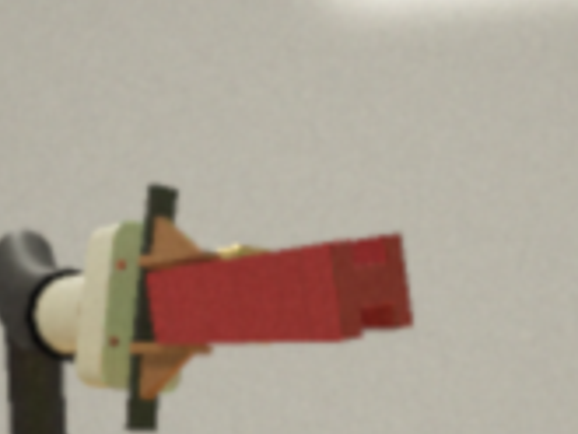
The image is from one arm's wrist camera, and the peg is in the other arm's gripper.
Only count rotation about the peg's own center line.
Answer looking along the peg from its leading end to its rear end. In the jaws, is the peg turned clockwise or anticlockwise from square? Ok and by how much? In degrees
anticlockwise, 15°
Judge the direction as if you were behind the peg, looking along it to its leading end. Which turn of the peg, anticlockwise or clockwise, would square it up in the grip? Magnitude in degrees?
anticlockwise, 15°
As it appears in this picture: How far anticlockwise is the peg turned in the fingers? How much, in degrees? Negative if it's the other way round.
15
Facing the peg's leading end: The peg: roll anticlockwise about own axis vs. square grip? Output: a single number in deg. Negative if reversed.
15
